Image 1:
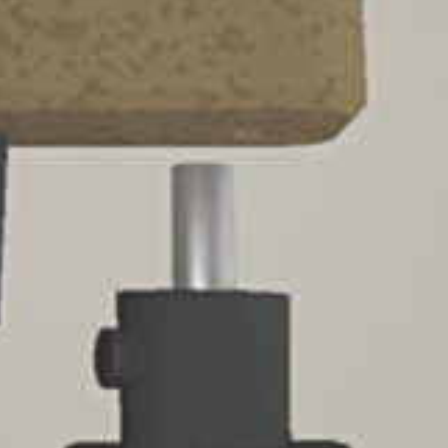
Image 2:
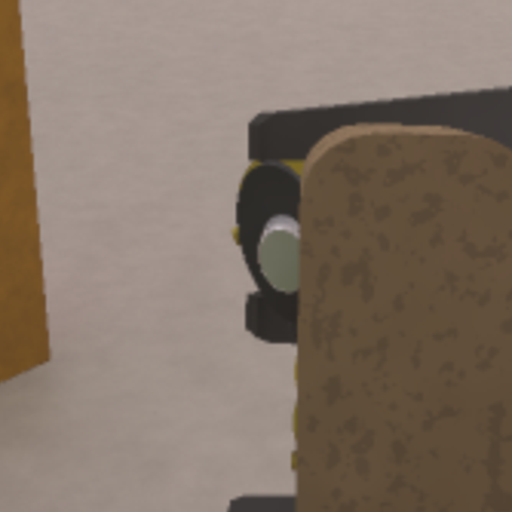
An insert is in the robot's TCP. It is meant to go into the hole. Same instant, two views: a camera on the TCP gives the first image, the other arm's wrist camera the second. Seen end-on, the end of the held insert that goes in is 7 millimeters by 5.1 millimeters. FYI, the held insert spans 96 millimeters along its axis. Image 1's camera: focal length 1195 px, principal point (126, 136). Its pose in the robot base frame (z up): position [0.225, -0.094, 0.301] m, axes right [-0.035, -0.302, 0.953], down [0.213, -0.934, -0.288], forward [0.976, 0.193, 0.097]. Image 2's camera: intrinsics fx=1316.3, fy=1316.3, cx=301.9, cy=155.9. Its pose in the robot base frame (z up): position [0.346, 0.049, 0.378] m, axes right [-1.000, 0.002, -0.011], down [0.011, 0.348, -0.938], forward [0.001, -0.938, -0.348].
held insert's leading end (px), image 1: (202, 166)
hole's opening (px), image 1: (275, 135)
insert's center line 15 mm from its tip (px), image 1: (205, 310)
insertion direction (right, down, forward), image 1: [0.00, -0.98, 0.21]
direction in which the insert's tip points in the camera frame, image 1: [0.00, -0.98, 0.21]
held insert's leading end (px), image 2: (284, 260)
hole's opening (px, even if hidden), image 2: (370, 199)
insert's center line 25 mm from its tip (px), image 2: (287, 233)
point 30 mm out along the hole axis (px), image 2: (357, 179)
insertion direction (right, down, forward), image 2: [0.00, 0.05, -1.00]
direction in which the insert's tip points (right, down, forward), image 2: [0.00, 0.05, -1.00]
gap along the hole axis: 1.5 mm
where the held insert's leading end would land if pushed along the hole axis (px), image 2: (283, 262)
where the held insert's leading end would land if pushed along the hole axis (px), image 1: (202, 152)
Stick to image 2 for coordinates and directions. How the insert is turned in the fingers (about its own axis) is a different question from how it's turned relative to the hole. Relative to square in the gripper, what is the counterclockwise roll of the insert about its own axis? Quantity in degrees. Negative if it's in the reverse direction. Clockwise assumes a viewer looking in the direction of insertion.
-19
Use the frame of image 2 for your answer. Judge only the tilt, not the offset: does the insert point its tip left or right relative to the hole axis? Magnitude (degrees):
0°
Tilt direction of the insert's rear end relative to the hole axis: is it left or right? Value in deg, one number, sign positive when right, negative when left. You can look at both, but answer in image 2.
0
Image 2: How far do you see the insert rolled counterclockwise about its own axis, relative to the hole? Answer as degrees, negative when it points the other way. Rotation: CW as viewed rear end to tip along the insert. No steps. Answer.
-19
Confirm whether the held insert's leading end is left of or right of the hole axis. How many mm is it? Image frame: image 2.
8.8 mm left
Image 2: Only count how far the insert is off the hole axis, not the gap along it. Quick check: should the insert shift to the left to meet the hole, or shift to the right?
It should shift to the right.
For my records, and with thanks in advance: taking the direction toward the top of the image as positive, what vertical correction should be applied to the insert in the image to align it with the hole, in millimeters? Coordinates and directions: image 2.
+6.5 mm
